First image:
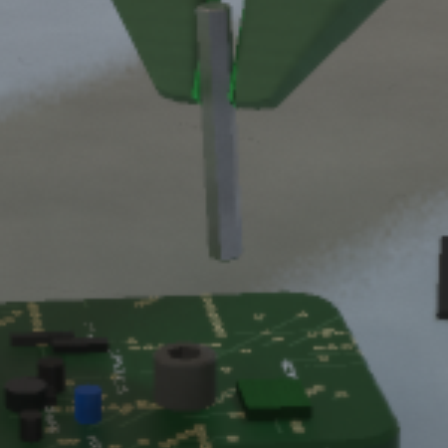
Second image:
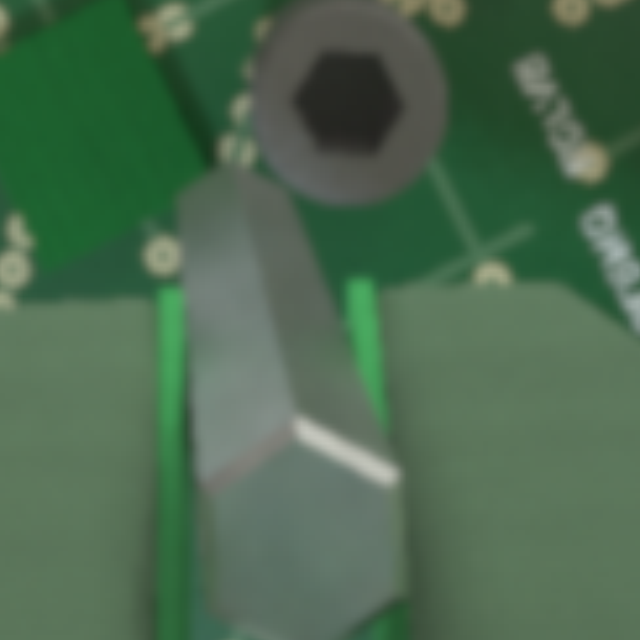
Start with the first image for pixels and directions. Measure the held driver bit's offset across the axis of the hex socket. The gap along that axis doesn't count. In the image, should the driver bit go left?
Yes
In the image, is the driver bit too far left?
No
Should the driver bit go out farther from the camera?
No
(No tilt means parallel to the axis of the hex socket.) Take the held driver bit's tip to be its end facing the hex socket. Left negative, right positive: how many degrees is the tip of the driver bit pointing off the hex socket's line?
3°
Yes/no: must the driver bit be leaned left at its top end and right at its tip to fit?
no
